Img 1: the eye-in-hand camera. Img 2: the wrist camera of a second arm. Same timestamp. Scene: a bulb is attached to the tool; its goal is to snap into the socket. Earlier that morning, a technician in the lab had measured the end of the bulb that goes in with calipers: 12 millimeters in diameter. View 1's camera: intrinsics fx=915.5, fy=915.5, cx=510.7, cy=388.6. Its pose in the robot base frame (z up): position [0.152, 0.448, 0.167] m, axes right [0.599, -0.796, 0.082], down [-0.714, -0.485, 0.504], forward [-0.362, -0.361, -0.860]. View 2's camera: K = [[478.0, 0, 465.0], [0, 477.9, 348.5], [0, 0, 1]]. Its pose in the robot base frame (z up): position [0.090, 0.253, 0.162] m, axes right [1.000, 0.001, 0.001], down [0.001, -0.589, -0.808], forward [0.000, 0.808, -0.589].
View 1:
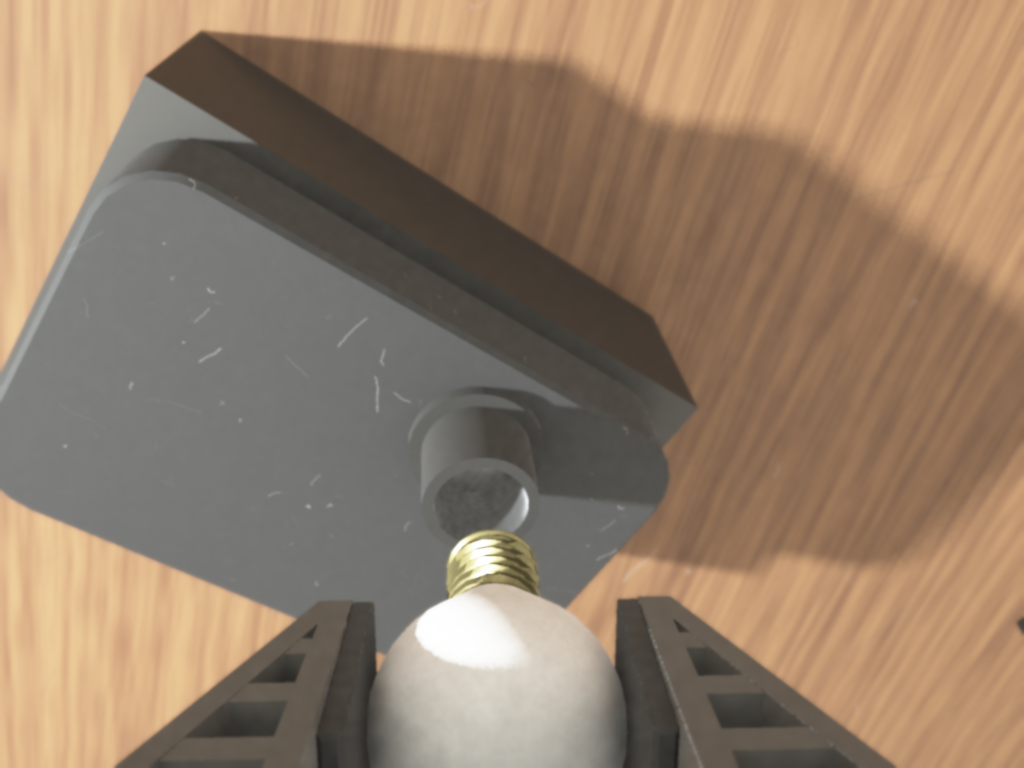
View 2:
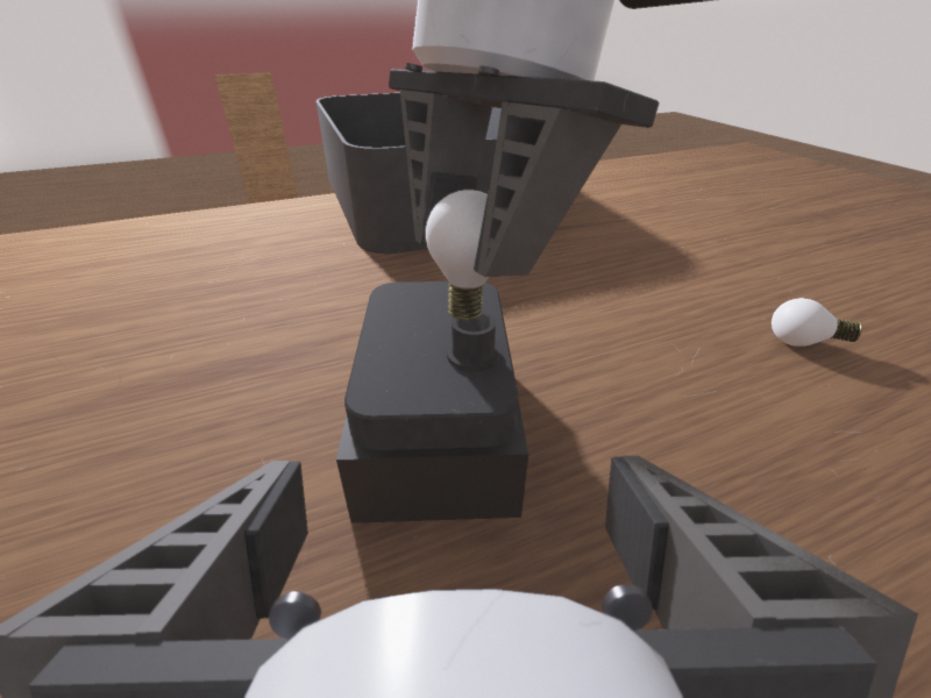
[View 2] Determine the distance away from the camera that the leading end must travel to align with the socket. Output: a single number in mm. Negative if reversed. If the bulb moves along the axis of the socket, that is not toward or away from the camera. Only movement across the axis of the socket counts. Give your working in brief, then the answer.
View 2: leading end at (464, 312), socket at (473, 322)
View 1: leading end at (492, 564), socket at (481, 506)
Let g be the gap along the axis, d the offset away from view 2's camera, and s the offset to the right in view 2
s ≈ -3.2 mm
In view 2 it looks 3.1 mm out along the axis: 0.84 g + 0.54 d + 0.01 s = 3.1
In view 1 it looks 7.7 mm out along the axis: 0.61 g - 0.51 d - 0.6 s = 7.7
Solving: g = 6.2 mm, d = -3.9 mm
So: 3.9
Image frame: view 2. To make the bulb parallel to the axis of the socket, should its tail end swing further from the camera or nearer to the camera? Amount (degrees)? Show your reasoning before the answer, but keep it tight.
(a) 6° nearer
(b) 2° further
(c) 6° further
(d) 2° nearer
If it were straight, the bulb would be seen about 58° from end-on
It's seen about 64° from end-on
Its tail end leans 64 - 58 = 6° further from the camera, so its leading end points nearer to the camera
So: a
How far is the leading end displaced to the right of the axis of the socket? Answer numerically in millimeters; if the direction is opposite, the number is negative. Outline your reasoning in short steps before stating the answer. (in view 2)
Leading end at (464, 312), socket at (473, 322)
Gap along the axis ≈ 6.2 mm
Pushed straight in, it lands at (464, 327)
Its miss has a component of 8.8 px to the left
Scale that way ≈ 2.78 px/mm
Offset = 8.8 / 2.78 = 3.2 mm
So: -3.2
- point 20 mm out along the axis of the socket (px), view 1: (490, 612)
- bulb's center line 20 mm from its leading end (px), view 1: (495, 670)
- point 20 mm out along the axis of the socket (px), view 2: (474, 272)
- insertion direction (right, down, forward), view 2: [0.00, 0.81, 0.59]
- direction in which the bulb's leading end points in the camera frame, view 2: [-0.05, 0.86, 0.51]
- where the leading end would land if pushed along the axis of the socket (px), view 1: (489, 534)
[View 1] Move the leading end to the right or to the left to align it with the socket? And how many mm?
left, 0.8 mm
